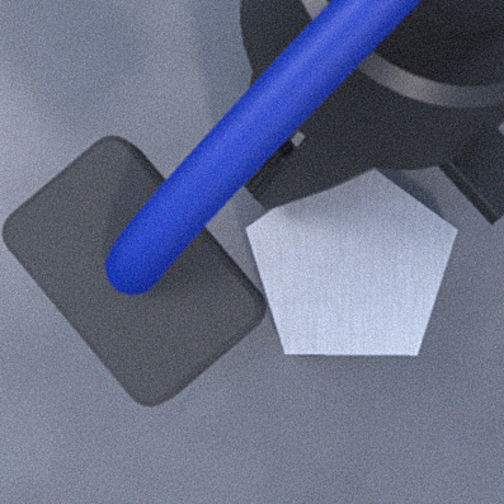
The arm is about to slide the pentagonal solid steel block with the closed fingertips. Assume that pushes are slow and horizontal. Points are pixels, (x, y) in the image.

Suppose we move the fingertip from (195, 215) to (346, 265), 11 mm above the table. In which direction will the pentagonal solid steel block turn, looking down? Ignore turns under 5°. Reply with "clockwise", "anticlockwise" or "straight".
straight
